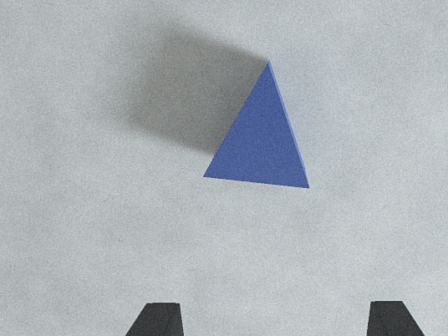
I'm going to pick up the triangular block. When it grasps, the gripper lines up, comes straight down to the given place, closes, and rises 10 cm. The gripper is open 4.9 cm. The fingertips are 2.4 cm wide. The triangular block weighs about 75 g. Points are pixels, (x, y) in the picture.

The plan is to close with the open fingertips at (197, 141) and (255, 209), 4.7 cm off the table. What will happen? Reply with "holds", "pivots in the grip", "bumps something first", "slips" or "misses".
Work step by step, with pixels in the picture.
Way in: clear.
Between the pads: nothing. They close 0.4 cm short of it.
Answer: misses
